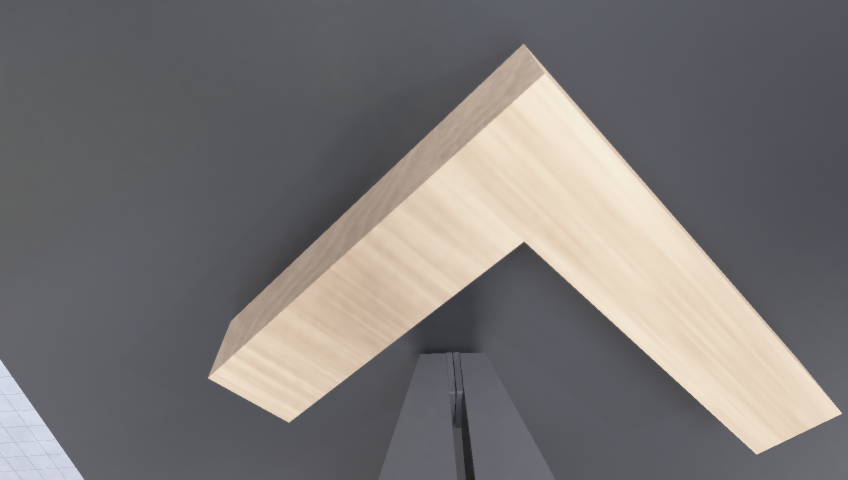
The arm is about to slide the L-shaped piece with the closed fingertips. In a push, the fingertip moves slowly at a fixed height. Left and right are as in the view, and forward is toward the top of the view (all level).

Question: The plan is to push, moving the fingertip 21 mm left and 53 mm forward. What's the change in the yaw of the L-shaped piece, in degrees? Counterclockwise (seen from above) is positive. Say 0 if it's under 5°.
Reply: -28

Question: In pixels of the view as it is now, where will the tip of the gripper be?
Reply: [367, 205]

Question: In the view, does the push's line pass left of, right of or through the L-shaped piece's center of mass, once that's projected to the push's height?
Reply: Left of it
